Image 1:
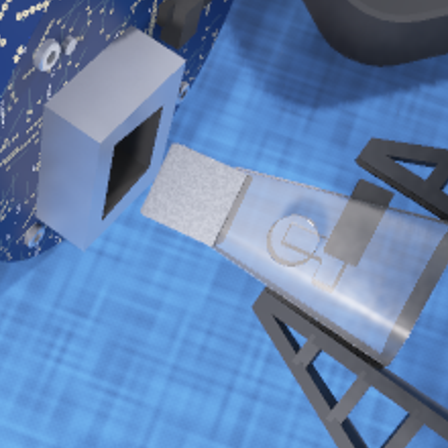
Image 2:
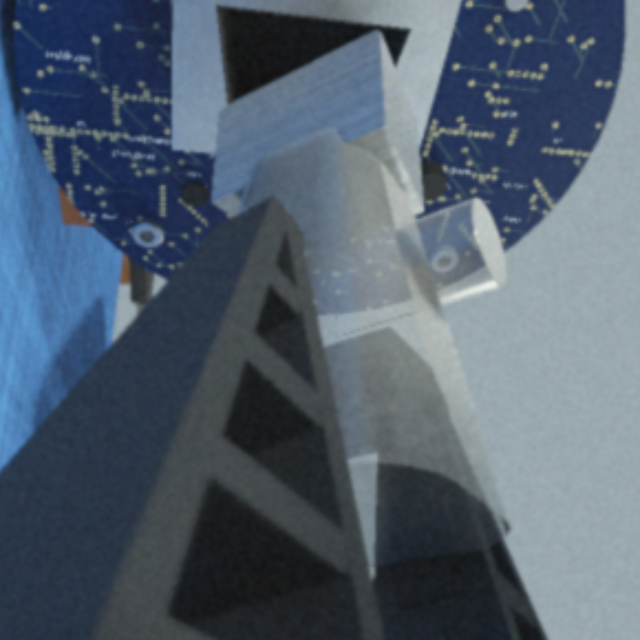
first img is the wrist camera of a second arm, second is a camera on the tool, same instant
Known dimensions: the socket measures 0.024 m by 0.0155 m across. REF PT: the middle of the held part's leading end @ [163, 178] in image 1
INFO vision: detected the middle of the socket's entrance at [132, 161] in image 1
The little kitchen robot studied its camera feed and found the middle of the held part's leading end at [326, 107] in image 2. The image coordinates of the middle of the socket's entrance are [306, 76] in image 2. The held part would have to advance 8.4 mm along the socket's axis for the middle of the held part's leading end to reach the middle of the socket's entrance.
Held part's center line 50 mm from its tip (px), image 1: [392, 282]
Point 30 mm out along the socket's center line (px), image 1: [249, 241]
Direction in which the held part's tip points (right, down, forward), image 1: [-0.88, -0.44, 0.15]
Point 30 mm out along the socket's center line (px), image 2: [313, 218]
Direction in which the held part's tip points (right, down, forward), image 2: [0.00, -0.88, 0.47]
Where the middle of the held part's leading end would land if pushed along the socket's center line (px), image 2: [323, 73]
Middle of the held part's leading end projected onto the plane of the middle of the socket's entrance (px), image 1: [131, 156]
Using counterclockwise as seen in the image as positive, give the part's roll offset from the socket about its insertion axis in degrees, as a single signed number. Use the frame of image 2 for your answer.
40
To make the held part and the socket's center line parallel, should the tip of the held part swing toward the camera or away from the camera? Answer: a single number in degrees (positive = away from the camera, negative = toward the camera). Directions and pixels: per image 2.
12
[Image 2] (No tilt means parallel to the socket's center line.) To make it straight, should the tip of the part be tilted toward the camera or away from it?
The tip should be tilted 12° away from the camera.
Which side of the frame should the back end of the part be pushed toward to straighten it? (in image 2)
Right
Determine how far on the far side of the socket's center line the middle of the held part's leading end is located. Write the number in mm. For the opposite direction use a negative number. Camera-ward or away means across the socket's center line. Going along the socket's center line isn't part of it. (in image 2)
-0.3
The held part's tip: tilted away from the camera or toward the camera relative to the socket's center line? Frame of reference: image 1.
Toward
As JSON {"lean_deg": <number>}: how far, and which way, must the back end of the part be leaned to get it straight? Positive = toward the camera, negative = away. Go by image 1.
{"lean_deg": 7}
